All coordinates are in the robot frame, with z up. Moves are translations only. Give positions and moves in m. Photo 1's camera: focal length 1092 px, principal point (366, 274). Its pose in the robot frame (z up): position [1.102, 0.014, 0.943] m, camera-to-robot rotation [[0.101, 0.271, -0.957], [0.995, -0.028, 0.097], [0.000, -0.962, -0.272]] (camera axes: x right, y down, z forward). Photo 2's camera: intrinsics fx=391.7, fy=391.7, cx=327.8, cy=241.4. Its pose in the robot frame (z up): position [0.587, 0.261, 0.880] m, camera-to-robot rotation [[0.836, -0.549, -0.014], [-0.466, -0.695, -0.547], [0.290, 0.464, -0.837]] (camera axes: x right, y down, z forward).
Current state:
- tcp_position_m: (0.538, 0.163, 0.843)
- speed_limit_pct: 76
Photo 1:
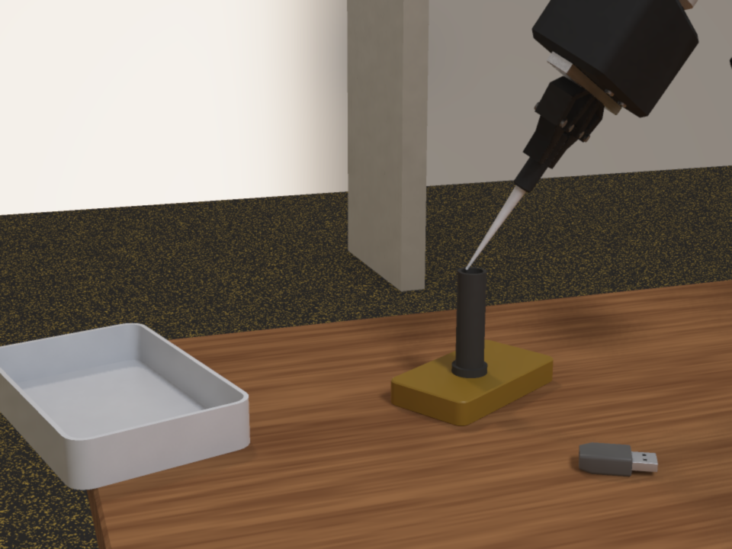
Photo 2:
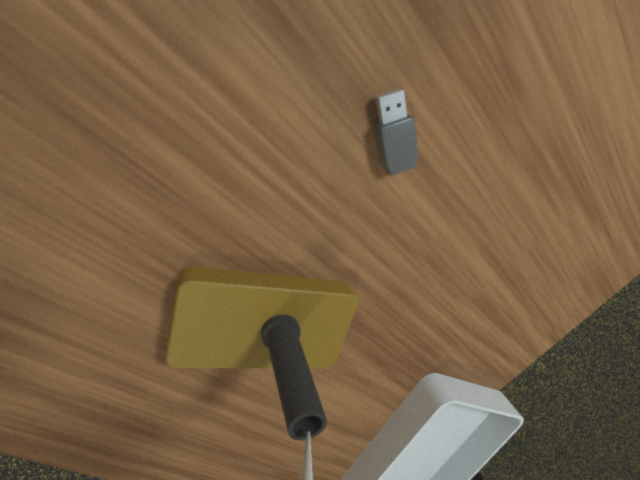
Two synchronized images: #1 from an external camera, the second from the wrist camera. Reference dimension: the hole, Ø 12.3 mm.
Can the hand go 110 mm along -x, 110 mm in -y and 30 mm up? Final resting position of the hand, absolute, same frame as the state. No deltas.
(0.428, 0.053, 0.873)
